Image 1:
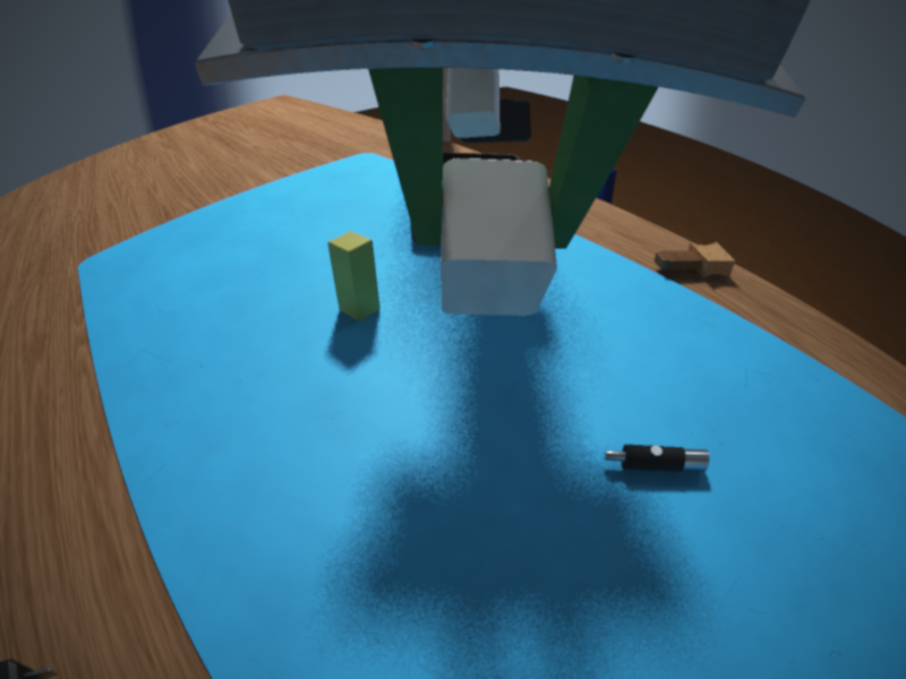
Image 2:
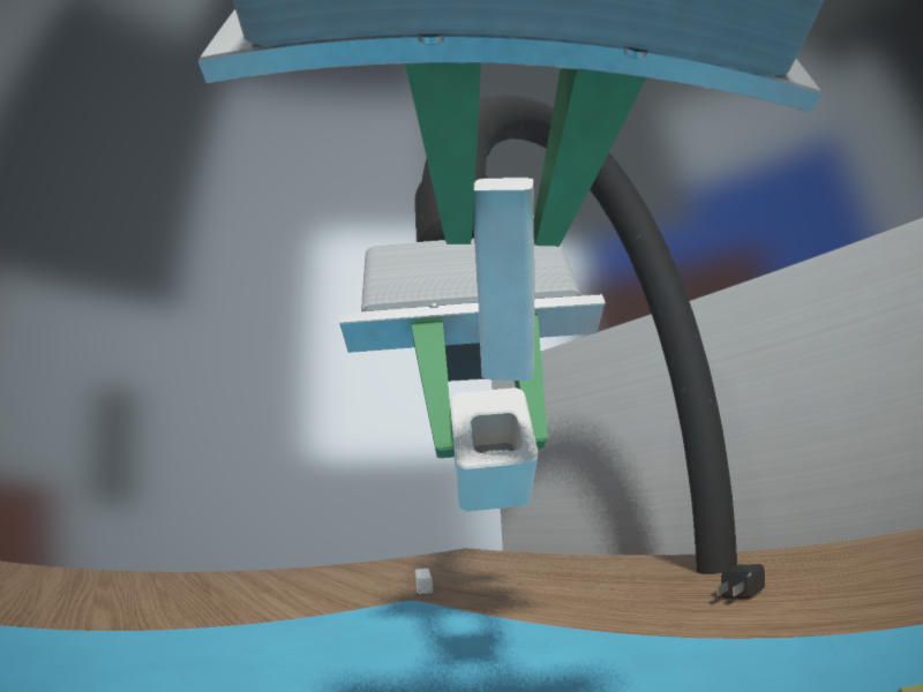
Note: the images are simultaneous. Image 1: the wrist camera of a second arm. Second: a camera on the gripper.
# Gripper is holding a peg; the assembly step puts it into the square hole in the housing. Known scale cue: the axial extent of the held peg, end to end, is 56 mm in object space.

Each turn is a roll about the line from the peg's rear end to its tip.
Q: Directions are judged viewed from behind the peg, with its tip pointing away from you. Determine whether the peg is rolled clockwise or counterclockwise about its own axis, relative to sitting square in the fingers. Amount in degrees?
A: Clockwise, 10°
